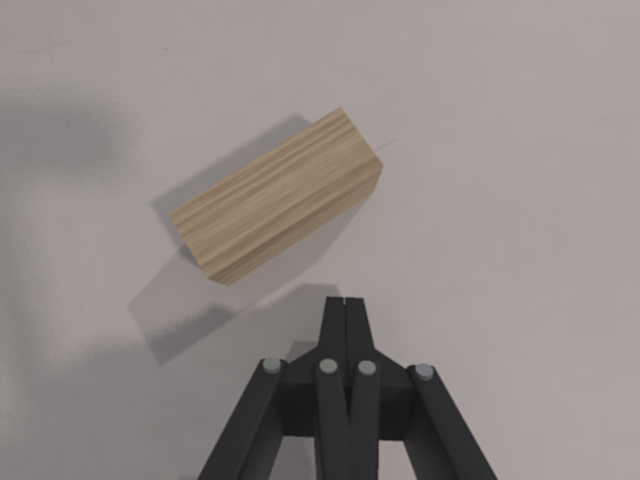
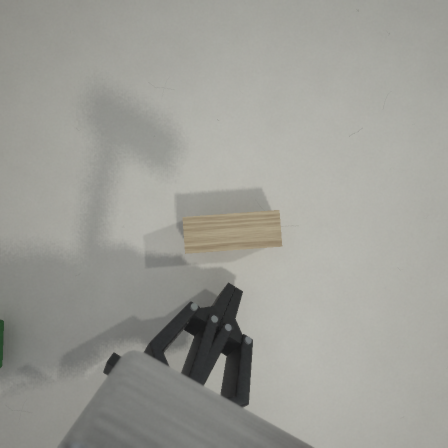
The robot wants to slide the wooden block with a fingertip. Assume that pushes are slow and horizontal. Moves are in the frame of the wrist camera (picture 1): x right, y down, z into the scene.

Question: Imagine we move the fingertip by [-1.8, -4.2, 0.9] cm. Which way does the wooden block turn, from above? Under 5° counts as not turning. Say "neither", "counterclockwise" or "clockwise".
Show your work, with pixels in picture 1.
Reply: The push goes from [343, 322] to [295, 204].
In picture 1, it goes mostly up.
The center of mass is at [281, 201]. Projected to the push's height, it's at [282, 206].
The push's line passes right of the center of mass.
Pushing up, right of the center of mass, turns it counterclockwise.
Answer: counterclockwise
